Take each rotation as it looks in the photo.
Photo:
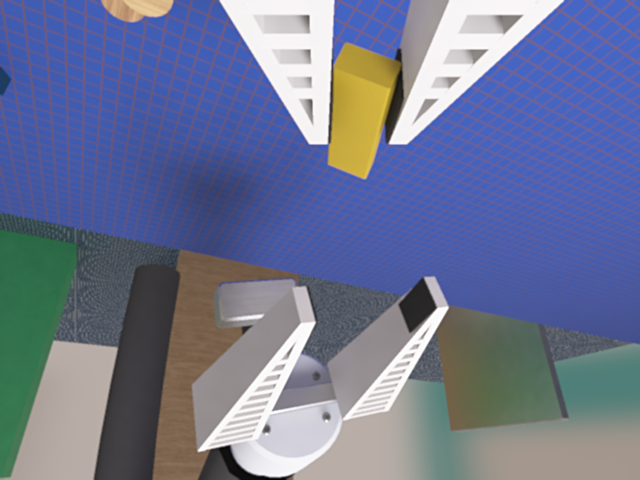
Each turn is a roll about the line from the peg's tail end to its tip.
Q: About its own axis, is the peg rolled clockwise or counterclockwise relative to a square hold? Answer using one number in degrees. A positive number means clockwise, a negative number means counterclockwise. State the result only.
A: 24

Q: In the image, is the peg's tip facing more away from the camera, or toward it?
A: Away
